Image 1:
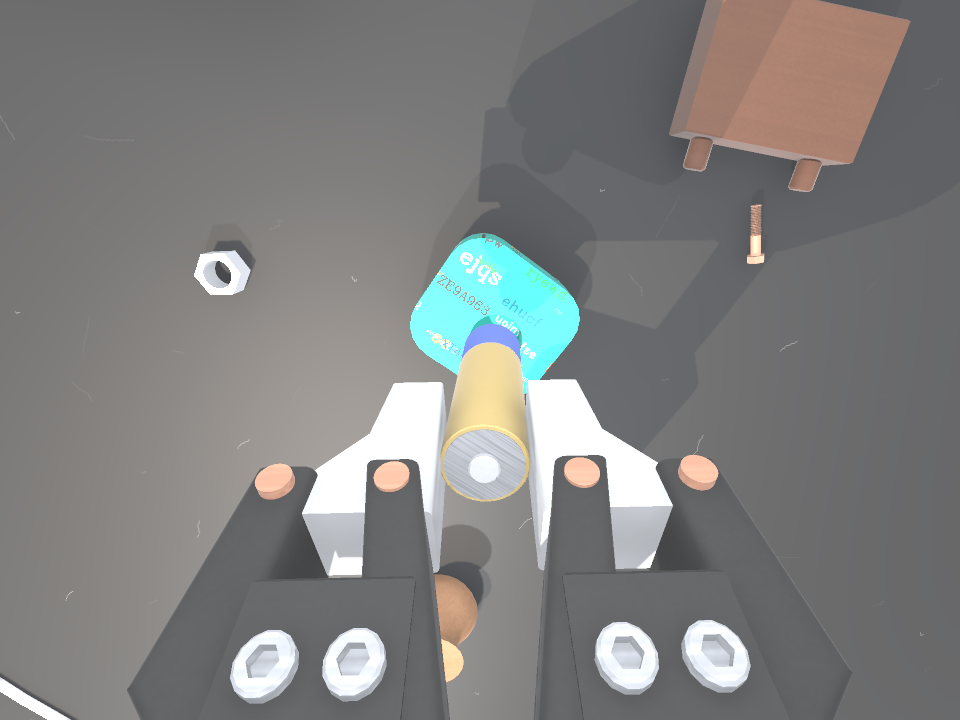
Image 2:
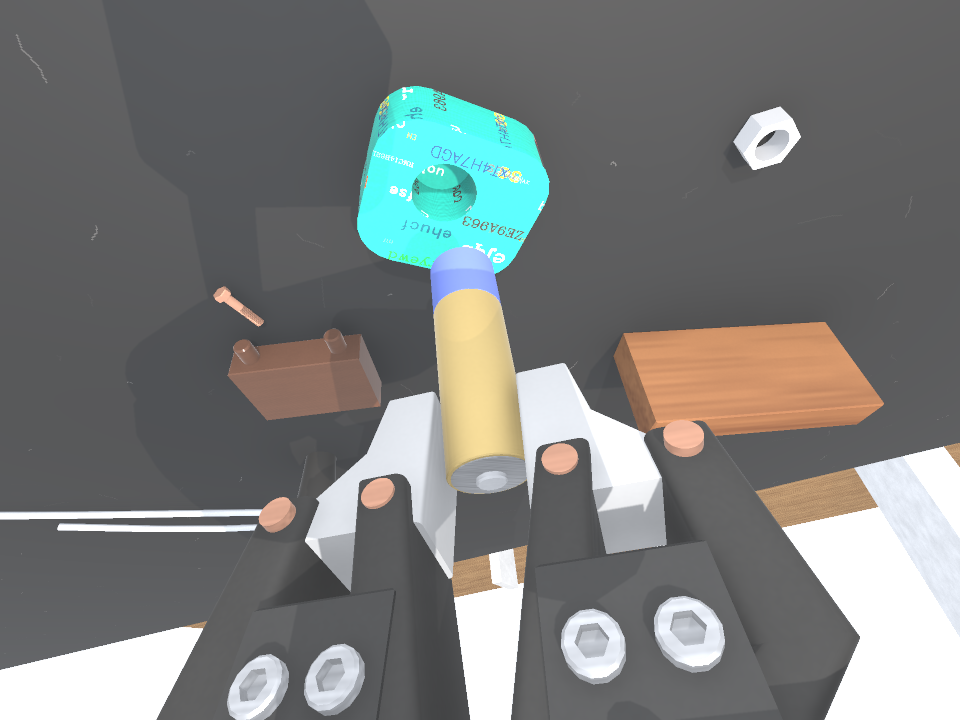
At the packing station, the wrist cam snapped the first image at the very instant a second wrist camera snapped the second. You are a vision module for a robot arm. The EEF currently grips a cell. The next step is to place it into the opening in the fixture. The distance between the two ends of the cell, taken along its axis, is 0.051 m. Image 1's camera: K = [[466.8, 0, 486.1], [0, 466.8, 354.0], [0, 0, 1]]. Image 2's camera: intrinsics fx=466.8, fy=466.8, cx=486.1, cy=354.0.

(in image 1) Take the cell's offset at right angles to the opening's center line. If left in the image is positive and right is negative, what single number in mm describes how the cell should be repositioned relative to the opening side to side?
-1 mm

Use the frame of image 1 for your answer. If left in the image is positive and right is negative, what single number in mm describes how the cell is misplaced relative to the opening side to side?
+1 mm

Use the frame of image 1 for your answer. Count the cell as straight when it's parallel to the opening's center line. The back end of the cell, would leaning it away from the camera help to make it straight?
No

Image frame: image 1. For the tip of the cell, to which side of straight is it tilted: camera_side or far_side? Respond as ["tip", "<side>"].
["tip", "camera_side"]

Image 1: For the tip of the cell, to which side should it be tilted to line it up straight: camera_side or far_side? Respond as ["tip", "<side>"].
["tip", "far_side"]

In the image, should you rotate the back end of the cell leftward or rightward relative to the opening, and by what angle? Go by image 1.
Rightward, 2°

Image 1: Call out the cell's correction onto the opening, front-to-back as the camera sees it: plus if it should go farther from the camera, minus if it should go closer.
+5 mm

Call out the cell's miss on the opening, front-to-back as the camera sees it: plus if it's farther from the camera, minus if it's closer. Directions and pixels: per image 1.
-5 mm
